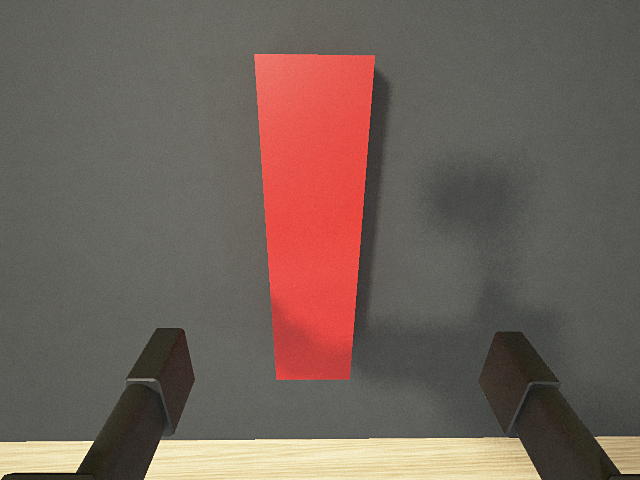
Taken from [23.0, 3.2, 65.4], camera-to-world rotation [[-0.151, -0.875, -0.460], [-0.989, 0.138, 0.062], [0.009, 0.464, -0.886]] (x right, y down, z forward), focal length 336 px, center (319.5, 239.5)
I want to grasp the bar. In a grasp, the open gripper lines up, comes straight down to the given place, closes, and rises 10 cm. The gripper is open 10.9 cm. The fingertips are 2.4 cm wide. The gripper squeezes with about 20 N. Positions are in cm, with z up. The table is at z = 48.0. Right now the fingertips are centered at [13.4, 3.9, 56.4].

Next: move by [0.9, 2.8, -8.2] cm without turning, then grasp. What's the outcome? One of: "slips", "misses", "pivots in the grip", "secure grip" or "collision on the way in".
secure grip

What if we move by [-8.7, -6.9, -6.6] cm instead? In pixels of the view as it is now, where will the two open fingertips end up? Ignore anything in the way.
[370, 361] and [537, 363]

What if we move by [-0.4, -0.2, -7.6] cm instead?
[240, 258] and [429, 260]

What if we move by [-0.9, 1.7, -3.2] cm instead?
[184, 320] and [417, 322]

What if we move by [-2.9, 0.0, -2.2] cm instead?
[226, 364] and [460, 366]
